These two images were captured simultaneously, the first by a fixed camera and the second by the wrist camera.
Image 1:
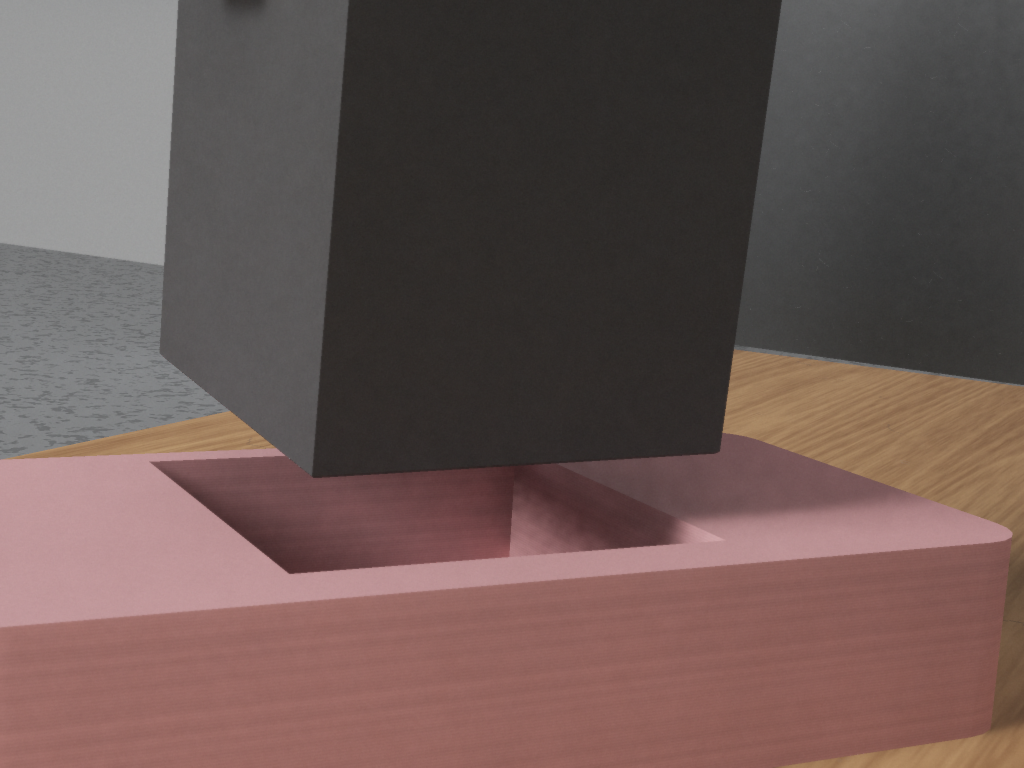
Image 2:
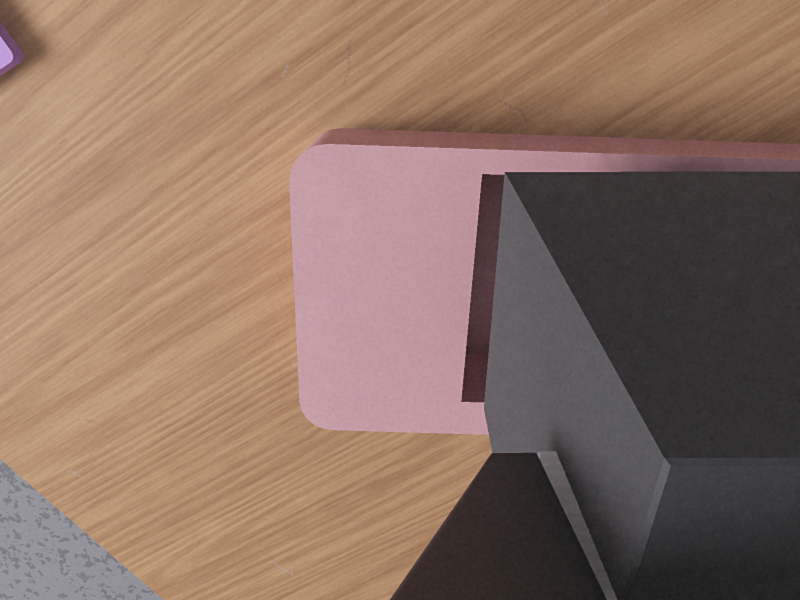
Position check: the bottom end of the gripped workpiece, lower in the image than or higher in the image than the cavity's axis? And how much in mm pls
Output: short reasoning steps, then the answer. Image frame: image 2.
Leading end at [626, 303], cavity at [593, 302]
Gap along the axis ≈ 11.7 mm
Pushed straight in, it lands at [607, 281]
Its miss has a component of 20.3 px up in the image
Scale that way ≈ 4.08 px/mm
Offset = 20.3 / 4.08 = 5.0 mm
Answer: higher, 5.0 mm
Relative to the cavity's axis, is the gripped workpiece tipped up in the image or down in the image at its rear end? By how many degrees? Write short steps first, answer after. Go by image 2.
Leading end at [626, 303]
50 mm back along its center line: [761, 491]
If it were straight, that would be at [771, 465]
The difference has a component of 28.8 px down in the image
At about 6.48 px/mm, that's 28.8 / 6.48 = 4.4 mm
Its rear end leans asin(4.4 / 50) = 5° that way, so its leading end points up in the image
Answer: down, 5°
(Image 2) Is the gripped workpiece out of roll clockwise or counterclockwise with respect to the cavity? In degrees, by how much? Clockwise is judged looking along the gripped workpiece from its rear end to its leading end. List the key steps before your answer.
Across its leading end, its midline runs from [492, 303] to [761, 302]
Matched to the cavity, that would run from [493, 298] to [759, 307]
So it's rolled about 2° counterclockwise
Answer: counterclockwise, 2°
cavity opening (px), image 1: [422, 498]
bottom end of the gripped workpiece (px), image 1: [427, 403]
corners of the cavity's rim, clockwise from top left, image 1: [149, 461], [516, 445], [726, 540], [289, 574]
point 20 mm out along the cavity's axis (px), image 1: [430, 347]
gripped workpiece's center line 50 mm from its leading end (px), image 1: [463, 19]
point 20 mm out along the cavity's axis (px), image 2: [625, 343]
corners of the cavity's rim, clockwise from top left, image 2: [482, 173], [751, 182], [687, 408], [461, 401]
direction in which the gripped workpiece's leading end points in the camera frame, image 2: [0.01, -0.48, 0.88]
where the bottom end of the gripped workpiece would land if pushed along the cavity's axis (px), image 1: [422, 489]
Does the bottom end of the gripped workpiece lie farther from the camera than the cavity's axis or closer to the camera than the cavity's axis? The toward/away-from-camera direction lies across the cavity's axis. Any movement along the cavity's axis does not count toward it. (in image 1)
farther
